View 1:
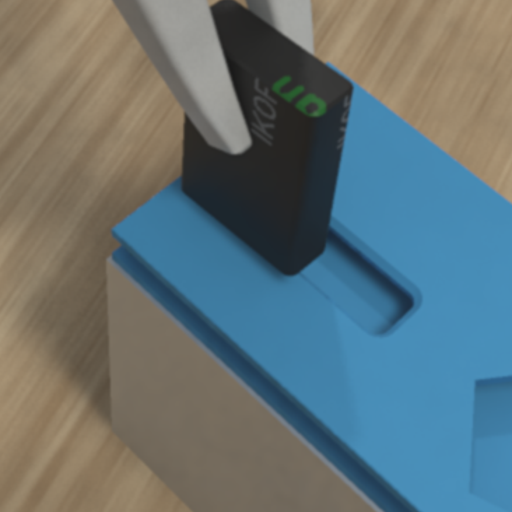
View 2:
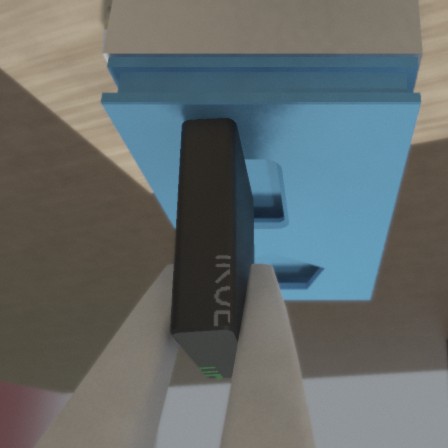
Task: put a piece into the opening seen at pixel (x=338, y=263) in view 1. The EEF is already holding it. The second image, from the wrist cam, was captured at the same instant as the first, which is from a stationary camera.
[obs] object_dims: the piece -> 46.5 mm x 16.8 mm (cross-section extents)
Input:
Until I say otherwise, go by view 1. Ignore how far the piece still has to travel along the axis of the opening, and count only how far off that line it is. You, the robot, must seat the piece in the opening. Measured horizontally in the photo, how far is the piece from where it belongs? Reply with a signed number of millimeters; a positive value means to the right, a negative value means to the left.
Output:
-27.2 mm
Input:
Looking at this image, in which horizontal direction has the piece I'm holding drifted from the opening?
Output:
To the left.
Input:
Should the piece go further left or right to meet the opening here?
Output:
right
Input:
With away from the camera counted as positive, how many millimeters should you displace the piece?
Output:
-7.9 mm
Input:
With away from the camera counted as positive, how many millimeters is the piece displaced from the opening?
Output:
7.9 mm
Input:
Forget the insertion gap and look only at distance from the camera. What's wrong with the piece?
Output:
Too far from the camera.
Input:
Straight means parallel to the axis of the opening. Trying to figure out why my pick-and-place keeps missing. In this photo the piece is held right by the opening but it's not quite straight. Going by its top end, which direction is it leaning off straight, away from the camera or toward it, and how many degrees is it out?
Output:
Away from the camera, 5°
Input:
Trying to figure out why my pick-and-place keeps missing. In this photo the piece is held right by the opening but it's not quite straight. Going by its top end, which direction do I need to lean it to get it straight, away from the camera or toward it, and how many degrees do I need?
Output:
Toward the camera, 5°
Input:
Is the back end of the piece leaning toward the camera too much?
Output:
No
